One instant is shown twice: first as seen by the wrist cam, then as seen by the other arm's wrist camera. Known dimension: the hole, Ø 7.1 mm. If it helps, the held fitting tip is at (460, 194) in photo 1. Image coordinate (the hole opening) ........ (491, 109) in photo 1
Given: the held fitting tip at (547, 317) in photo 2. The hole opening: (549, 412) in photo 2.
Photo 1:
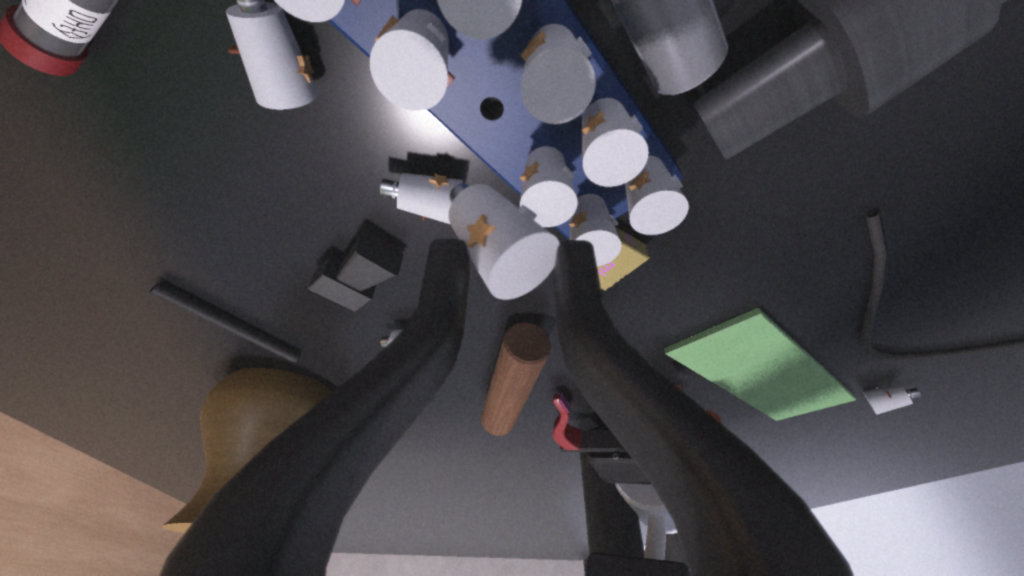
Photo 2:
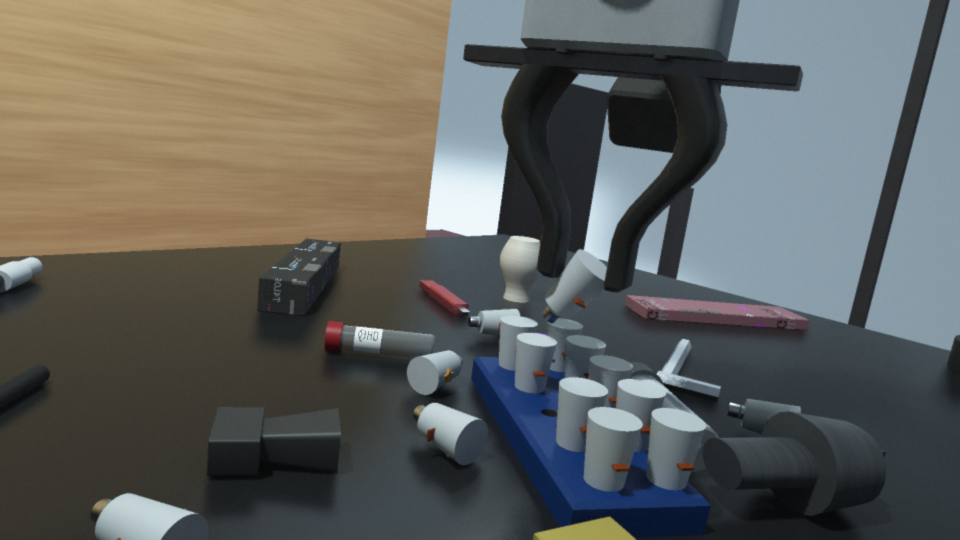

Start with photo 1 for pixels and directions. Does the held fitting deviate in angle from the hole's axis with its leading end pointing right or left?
left
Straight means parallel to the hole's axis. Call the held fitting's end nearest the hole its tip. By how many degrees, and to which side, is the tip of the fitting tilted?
32° to the left
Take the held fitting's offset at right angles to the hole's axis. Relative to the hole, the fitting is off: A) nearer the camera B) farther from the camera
B
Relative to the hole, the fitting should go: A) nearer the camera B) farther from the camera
A
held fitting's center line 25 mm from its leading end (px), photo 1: (516, 257)
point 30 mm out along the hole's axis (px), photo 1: (487, 166)
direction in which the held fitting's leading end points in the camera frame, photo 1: [-0.53, -0.65, 0.53]
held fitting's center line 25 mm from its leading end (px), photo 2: (589, 272)
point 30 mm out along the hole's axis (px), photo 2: (561, 341)
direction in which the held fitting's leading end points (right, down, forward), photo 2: [-0.58, 0.70, 0.41]
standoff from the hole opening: 38.6 mm
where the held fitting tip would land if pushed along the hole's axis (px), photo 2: (533, 409)
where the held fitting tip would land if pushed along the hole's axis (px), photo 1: (472, 116)
